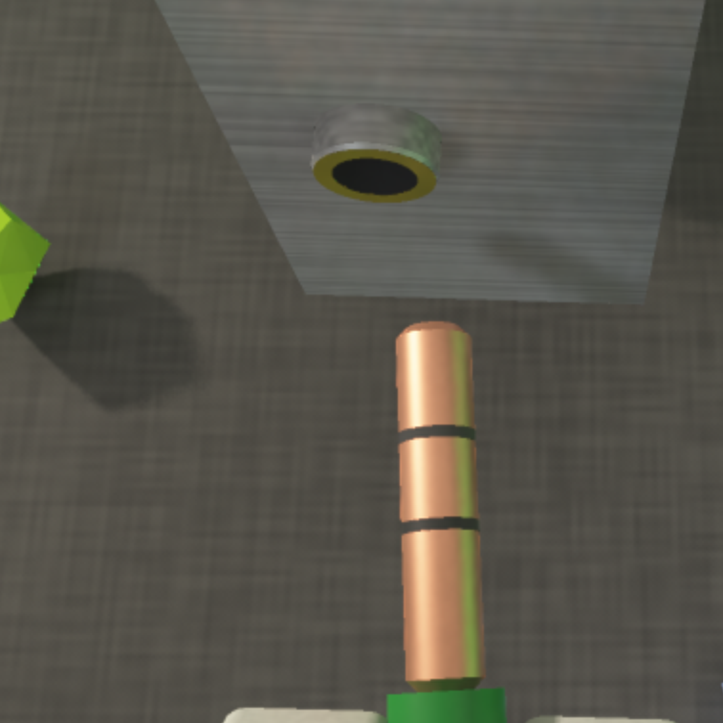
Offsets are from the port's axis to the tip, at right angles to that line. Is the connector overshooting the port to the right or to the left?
right
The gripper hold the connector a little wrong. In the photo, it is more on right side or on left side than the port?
Right side
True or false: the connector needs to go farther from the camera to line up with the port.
False
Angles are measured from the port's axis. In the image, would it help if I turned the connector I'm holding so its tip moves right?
Yes
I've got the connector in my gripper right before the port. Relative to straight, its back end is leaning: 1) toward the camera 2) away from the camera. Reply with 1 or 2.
2
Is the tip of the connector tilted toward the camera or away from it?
toward
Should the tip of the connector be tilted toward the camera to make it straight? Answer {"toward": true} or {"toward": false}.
{"toward": false}
